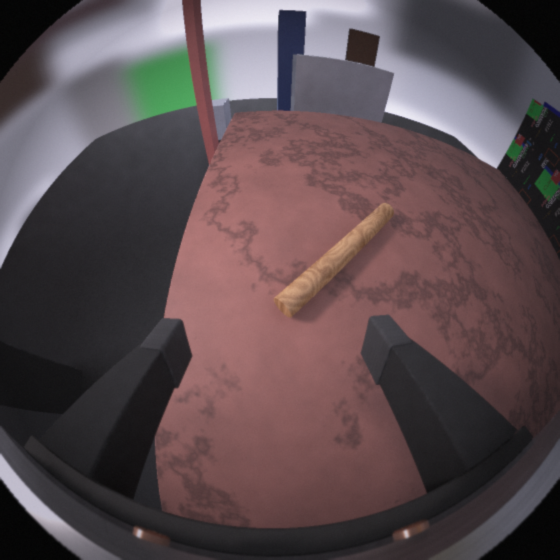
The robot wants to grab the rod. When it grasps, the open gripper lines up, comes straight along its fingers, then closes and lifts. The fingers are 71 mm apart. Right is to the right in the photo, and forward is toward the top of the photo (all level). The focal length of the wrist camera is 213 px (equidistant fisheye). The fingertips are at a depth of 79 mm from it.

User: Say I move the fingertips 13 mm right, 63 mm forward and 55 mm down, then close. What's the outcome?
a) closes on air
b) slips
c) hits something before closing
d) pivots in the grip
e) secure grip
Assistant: a

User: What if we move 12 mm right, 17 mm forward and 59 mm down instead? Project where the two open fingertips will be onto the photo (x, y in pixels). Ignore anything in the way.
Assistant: (242, 336) and (345, 332)

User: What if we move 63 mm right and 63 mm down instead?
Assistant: (318, 361) and (407, 350)

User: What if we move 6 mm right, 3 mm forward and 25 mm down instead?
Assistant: (219, 346) and (357, 342)

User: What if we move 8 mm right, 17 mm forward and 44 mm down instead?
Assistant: (231, 330) and (346, 327)

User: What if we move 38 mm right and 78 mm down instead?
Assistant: (279, 364) and (371, 357)

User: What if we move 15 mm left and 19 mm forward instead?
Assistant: (166, 295) and (325, 294)

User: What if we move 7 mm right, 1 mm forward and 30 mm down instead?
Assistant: (221, 351) and (355, 347)

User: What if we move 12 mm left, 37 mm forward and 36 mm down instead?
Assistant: (201, 293) and (315, 292)
